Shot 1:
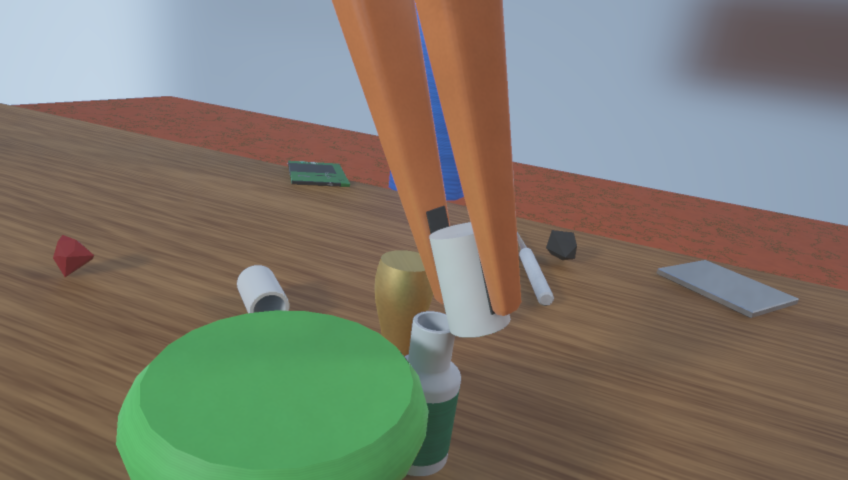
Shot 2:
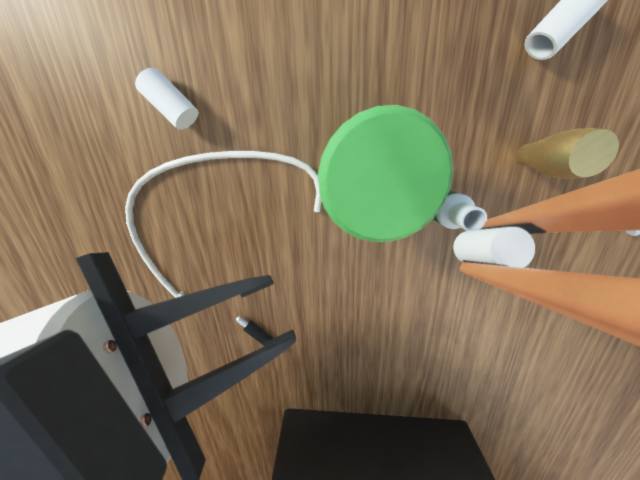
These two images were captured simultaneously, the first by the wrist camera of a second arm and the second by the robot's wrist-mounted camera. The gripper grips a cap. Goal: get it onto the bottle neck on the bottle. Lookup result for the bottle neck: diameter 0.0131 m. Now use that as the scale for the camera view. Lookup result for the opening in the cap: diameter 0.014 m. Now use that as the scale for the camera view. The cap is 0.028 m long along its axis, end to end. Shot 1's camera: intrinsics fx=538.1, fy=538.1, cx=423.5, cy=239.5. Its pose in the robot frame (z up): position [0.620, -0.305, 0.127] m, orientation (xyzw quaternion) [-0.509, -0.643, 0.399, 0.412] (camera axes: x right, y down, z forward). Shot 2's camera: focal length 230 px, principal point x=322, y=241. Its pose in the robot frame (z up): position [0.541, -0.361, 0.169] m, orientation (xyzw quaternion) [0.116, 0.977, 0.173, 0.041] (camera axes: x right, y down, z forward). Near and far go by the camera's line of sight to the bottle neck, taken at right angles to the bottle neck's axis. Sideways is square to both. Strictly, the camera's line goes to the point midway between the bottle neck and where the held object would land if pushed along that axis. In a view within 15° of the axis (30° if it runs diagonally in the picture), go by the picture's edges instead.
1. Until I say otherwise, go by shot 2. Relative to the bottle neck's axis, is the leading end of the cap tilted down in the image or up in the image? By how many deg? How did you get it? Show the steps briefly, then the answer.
Leading end at x=470, y=247
20 mm back along its center line: x=497, y=248
If it were straight, that would be at x=495, y=264
The difference has a component of 15.5 px up in the image
At about 2.41 px/mm, that's 15.5 / 2.41 = 6.4 mm
Its rear end leans asin(6.4 / 20) = 19° that way, so its leading end points down in the image
=> 19° down
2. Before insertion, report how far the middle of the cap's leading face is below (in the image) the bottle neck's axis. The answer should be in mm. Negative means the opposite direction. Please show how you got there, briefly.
Leading end at x=470, y=247, bottle neck at x=474, y=220
Gap along the axis ≈ 4.1 mm
Pushed straight on, it lands at x=466, y=244
Its miss has a component of 26.0 px down in the image
Scale that way ≈ 2.01 px/mm
Offset = 26.0 / 2.01 = 12.9 mm
=> 12.9
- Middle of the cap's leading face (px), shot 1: x=479, y=324
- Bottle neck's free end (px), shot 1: x=435, y=321
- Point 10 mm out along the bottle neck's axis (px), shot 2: x=486, y=225
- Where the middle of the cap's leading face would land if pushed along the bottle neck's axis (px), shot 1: x=477, y=337
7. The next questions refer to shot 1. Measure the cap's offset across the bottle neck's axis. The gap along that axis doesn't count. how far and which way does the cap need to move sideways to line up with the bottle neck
13.1 mm left
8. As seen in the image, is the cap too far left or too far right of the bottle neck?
Too far right
